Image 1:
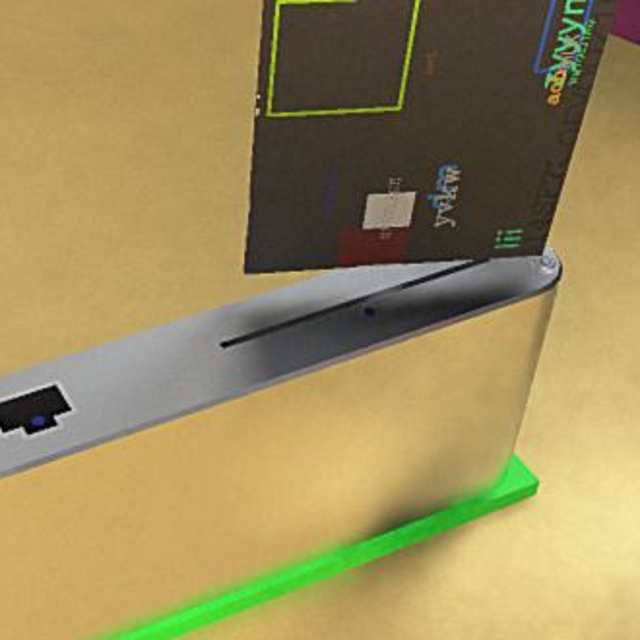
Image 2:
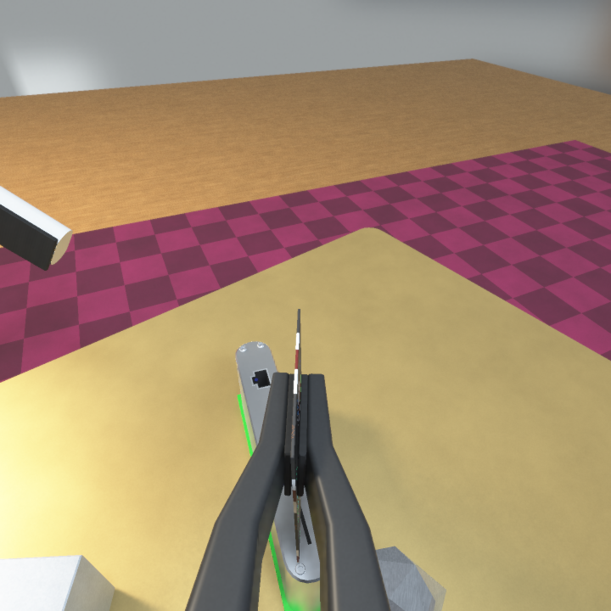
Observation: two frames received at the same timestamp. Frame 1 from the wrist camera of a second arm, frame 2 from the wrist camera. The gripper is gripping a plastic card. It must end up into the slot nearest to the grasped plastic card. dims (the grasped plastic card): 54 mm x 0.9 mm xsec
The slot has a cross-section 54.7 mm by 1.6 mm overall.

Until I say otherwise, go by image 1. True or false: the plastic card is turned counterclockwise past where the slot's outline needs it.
False
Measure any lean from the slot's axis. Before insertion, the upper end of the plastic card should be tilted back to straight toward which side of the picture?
Left
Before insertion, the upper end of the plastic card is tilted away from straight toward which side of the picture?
Right
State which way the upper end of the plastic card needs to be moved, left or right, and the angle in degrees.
Left, 1.8 degrees
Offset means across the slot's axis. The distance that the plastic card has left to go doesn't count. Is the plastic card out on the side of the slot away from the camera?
Yes
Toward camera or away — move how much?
5.8 mm toward the camera.
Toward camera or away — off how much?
5.8 mm away from the camera.
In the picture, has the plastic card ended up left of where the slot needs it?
No
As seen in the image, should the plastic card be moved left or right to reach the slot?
Left
